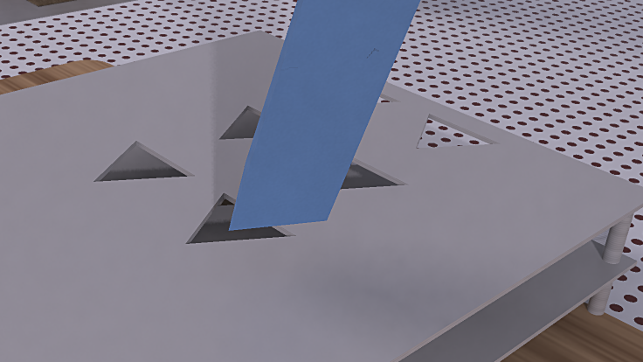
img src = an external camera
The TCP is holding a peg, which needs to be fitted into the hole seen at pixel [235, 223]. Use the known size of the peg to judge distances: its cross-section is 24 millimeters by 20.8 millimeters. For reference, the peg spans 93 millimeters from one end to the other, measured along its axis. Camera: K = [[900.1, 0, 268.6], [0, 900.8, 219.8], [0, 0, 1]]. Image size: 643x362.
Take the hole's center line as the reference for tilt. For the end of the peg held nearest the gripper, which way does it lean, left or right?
right
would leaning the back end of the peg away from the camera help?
yes
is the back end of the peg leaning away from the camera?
no
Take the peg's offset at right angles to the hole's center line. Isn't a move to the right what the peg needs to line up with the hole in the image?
No
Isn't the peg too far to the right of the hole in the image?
Yes
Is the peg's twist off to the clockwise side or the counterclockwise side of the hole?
counterclockwise
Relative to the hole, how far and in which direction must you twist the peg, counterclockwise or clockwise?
Twist it 11° clockwise.
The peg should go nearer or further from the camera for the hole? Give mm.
Further, 15.8 mm.
